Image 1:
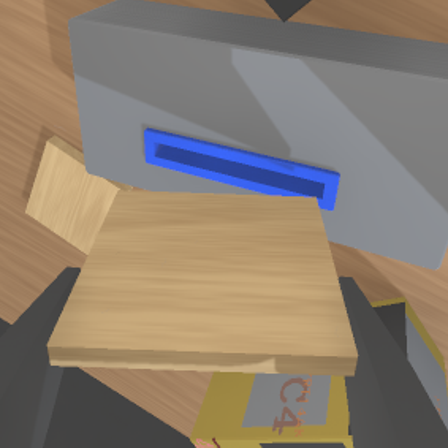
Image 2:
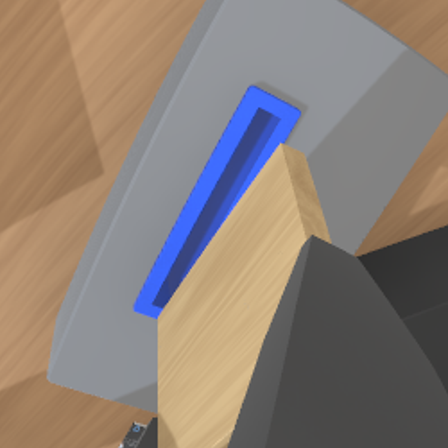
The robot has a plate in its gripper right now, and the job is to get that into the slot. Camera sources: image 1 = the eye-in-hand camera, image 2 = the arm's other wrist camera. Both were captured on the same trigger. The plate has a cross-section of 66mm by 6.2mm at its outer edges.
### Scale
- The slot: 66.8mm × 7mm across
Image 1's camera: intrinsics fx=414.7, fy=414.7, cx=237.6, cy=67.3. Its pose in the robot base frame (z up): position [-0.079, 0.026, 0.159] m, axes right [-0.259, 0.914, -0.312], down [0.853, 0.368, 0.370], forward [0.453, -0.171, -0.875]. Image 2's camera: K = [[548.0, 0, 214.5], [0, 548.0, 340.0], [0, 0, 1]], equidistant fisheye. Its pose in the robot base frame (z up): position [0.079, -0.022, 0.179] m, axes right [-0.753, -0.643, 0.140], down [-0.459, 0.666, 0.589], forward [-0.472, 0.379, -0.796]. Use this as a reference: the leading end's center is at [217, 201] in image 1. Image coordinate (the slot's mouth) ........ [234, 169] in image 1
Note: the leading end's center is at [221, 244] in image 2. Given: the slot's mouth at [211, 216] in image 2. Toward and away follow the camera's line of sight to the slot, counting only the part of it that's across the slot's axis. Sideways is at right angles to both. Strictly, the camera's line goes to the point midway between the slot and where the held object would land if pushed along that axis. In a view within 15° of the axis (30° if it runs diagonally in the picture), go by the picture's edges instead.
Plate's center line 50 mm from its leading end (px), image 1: [203, 345]
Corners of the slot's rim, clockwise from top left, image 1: [153, 142], [325, 183], [322, 199], [154, 156]
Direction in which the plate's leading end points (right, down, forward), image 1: [0.01, -0.34, 0.94]
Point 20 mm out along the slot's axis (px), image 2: [222, 247]
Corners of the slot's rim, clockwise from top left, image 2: [258, 106], [281, 118], [172, 311], [151, 304]
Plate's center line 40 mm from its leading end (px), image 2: [233, 379]
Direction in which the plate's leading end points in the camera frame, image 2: [-0.06, -0.81, 0.59]
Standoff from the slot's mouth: 18 mm
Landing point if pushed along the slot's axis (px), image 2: [211, 216]
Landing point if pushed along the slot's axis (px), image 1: [234, 169]
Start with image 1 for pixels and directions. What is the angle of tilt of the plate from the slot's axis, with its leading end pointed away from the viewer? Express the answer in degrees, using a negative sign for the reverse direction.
10
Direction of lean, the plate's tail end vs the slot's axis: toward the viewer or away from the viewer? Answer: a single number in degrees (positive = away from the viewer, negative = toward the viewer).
-10
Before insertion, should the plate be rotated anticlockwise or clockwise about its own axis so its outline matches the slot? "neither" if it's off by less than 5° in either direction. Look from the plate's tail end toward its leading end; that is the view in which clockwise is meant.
neither
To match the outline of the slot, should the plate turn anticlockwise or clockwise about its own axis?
Clockwise
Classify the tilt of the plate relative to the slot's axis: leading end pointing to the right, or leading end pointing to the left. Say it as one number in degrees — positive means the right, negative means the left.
-15
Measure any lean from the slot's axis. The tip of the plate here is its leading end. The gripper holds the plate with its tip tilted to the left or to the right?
The tip is tilted to the left.
